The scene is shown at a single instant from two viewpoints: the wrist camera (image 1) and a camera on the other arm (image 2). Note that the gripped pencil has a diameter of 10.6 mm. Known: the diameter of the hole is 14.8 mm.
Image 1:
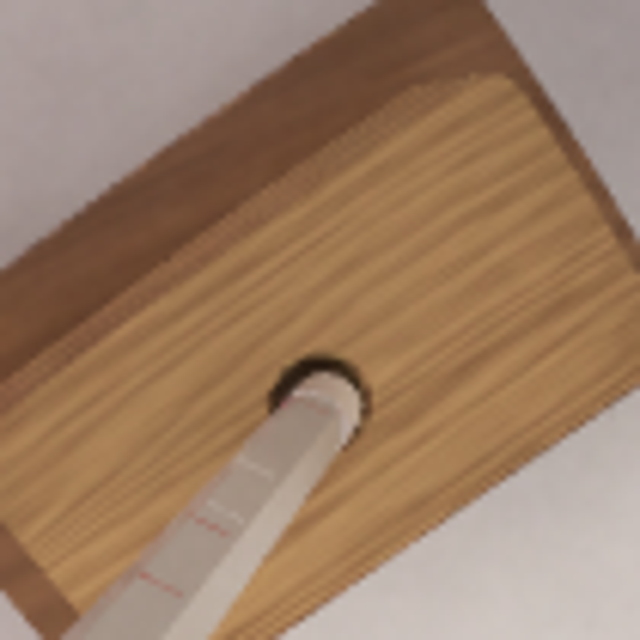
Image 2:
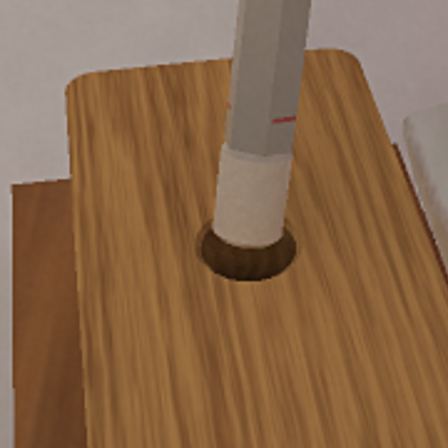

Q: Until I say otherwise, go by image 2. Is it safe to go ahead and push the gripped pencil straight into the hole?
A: No. Tilt the gripped pencil's rear end 6.9° left and 20.6° toward the camera, pivoting on its leading end. Then guide it straight in.
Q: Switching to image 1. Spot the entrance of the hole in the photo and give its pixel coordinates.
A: (319, 403)
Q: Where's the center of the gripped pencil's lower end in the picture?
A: (327, 405)
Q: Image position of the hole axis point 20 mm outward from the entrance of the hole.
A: (347, 428)
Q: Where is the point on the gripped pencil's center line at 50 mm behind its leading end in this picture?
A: (253, 496)
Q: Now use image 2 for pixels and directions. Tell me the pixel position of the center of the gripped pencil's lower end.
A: (246, 236)
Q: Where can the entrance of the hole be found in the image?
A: (248, 243)
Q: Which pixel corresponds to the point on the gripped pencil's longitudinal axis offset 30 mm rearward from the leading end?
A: (269, 42)
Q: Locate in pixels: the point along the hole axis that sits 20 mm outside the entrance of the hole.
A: (247, 141)
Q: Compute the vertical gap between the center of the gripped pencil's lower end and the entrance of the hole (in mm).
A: 2.1 mm
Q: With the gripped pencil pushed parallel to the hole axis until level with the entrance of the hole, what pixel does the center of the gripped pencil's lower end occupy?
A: (246, 247)
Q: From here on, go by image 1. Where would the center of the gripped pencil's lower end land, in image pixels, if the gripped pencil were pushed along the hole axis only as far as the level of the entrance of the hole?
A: (325, 403)
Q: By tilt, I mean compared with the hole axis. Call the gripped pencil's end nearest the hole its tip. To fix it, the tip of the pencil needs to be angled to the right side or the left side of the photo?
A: It needs to be angled to the left side.
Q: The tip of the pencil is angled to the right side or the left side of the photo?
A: It is angled to the right side.
